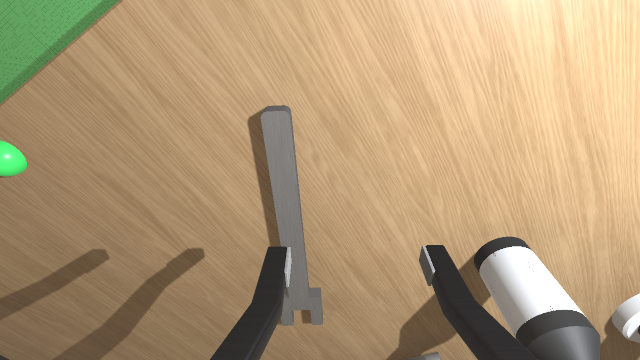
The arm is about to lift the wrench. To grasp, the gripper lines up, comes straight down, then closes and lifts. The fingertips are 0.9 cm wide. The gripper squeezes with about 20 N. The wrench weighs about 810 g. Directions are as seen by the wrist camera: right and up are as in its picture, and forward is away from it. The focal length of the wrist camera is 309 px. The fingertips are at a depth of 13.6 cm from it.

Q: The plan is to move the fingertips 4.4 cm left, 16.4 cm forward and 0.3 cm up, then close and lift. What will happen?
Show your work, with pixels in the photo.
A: Open fingertips: (261, 210) and (319, 210)
Their height above the table: 0.9 cm
Way in: clear.
The fingers overlap it by 0.5 cm from their tips.
Width at the pads: 2.3 cm
Once gripped, the pads press on it head-on.
Weight: about 810 g
Center of mass: (293, 247), 5.2 cm horizontally from the middle of where it's gripped
That's more twist than the pads can resist.
Answer: It swings in the fingers, since they grip too far from its center of mass.

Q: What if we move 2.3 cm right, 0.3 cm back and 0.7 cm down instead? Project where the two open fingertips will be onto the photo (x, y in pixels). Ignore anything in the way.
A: (343, 271) and (475, 269)

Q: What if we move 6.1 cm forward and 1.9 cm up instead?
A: (299, 202) and (389, 201)
